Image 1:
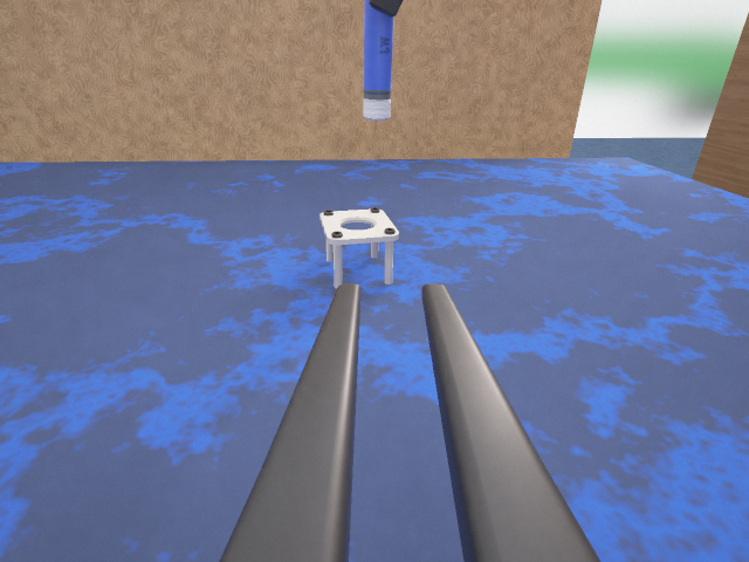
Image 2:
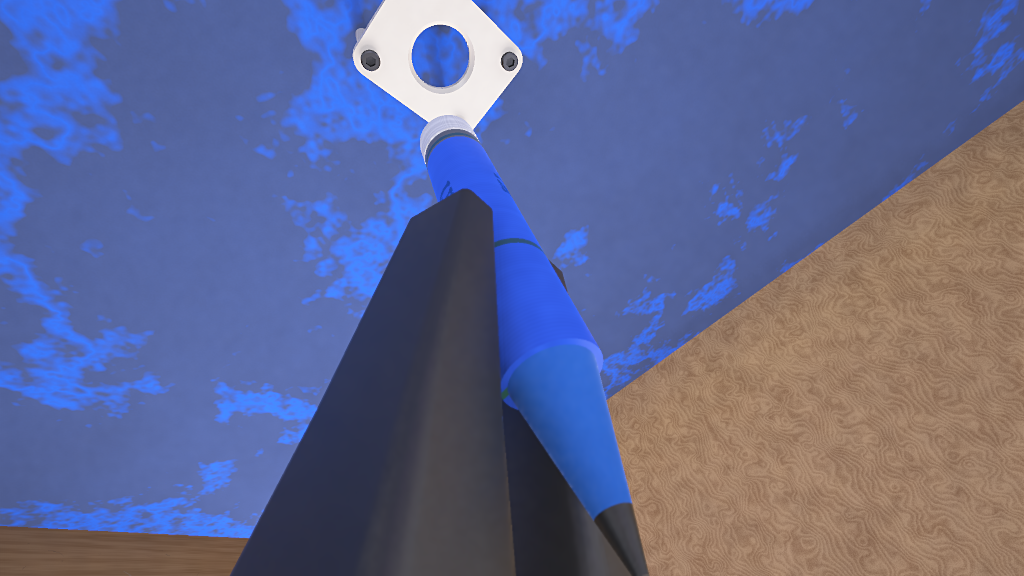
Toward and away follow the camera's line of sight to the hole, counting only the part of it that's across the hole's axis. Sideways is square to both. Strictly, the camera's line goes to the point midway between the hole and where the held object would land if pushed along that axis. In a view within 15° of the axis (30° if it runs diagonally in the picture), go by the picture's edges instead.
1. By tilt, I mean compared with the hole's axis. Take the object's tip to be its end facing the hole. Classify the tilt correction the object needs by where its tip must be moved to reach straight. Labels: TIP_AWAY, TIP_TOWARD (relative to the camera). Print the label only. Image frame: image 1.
TIP_TOWARD
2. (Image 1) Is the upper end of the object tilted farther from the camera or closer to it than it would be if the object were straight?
closer
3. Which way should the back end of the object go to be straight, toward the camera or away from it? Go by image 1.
Away from the camera, by 3°.
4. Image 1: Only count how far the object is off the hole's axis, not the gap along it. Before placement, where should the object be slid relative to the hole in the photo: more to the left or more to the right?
It should be slid more to the left.
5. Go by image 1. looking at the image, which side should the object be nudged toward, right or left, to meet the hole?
left
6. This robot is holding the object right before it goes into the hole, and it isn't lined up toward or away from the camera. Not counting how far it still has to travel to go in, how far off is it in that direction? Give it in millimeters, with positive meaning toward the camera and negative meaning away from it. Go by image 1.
+5.0 mm
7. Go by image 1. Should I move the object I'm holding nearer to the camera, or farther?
I should move it farther.
